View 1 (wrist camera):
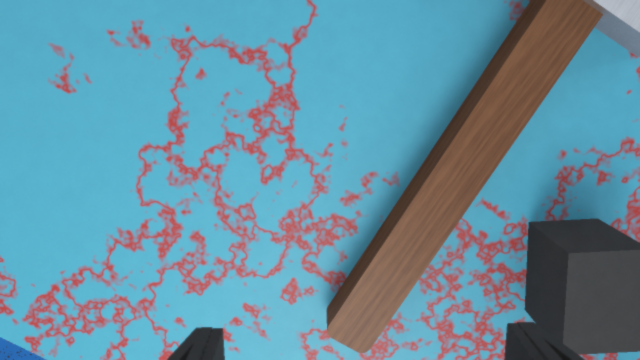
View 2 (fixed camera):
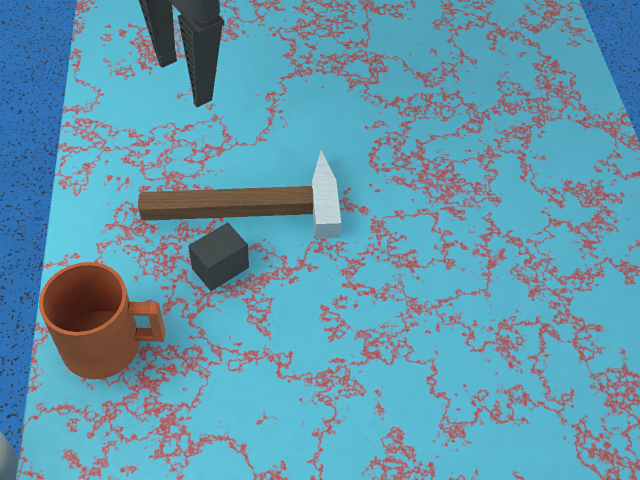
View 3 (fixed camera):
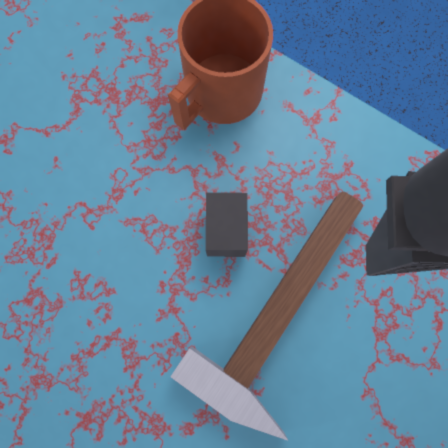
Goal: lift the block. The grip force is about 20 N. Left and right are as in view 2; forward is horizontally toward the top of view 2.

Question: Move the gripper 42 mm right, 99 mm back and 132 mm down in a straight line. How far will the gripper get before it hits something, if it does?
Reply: About 143 mm
